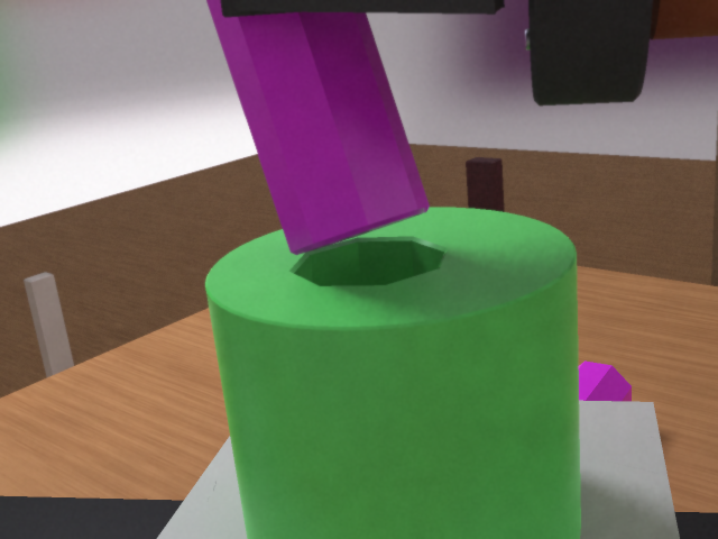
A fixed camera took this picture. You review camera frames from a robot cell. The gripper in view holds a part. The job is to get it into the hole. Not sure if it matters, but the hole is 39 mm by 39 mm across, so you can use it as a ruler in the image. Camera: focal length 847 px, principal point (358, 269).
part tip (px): (362, 233)
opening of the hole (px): (369, 259)
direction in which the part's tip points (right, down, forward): [0.31, 0.95, 0.02]
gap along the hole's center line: 7.5 mm
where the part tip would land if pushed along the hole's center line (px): (364, 259)
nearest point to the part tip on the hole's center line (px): (366, 233)
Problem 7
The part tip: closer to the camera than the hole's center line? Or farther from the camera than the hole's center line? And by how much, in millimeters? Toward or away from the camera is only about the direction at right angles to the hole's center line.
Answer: farther, 0.1 mm
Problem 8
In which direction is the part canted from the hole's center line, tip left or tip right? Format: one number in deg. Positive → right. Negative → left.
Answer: 13
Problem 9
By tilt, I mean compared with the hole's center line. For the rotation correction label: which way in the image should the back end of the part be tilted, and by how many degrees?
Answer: Right, 13°
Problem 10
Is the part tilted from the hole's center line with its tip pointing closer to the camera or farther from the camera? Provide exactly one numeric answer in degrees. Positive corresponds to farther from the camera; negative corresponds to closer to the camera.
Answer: -17
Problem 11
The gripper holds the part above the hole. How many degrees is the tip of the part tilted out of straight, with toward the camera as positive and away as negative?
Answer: +17°
